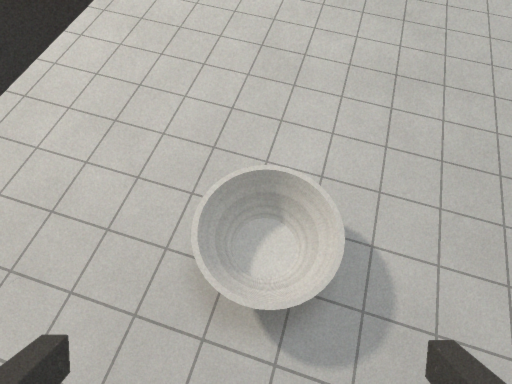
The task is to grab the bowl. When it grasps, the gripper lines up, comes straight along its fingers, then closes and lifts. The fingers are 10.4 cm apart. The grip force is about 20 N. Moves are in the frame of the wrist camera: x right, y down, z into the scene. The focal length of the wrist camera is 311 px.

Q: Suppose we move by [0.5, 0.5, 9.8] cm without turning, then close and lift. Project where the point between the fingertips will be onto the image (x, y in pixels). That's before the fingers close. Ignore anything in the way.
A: [261, 279]

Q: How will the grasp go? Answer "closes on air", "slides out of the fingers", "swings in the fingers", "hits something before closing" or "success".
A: slides out of the fingers

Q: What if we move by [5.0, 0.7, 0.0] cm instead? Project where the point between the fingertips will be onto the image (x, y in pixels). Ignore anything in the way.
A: [421, 380]

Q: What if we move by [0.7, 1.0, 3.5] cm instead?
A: [267, 335]
